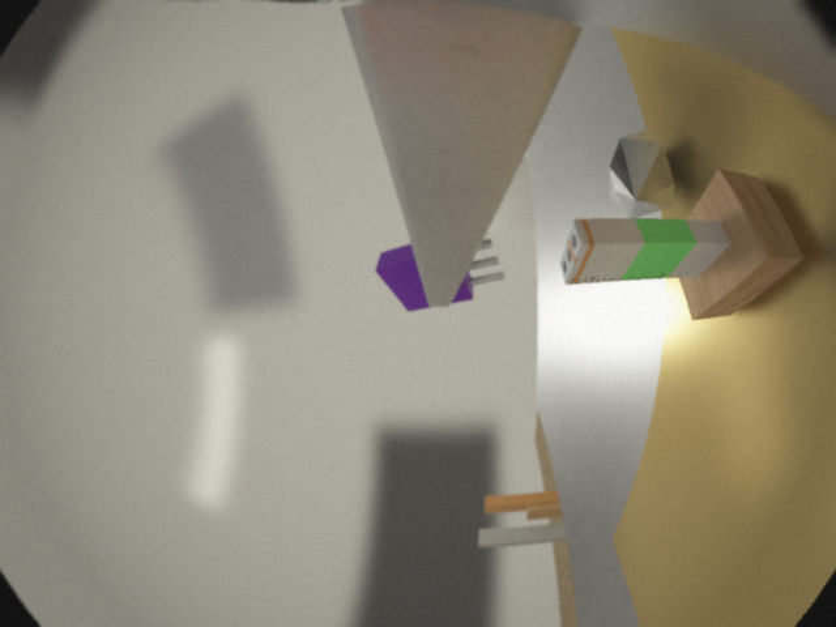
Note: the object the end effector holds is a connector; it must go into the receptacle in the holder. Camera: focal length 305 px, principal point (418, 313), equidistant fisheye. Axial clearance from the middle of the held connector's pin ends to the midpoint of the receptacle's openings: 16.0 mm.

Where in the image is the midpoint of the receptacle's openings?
(568, 254)
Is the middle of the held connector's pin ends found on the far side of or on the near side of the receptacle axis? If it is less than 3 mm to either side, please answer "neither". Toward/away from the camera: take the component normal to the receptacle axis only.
neither
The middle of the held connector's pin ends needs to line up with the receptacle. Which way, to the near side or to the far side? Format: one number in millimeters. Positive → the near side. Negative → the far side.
0
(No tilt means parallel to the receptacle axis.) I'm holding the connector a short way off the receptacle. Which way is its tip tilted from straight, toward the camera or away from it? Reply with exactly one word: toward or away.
toward
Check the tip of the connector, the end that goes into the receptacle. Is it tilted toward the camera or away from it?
Toward the camera
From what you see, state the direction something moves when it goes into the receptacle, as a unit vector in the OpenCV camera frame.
[0.98, -0.08, -0.20]
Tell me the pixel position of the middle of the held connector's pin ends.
(498, 259)
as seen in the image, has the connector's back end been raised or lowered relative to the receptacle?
it's been lowered.
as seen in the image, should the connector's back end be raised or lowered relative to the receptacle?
it should be raised.
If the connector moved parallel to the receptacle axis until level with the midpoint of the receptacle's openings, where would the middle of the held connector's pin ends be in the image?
(568, 254)
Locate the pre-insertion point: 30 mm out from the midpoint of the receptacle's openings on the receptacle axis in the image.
(435, 265)
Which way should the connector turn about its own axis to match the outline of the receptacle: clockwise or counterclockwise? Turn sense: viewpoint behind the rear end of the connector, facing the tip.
Clockwise
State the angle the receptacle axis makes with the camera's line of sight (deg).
72°
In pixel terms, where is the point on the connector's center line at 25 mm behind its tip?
(398, 282)
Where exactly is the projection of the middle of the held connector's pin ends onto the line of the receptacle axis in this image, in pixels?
(498, 259)
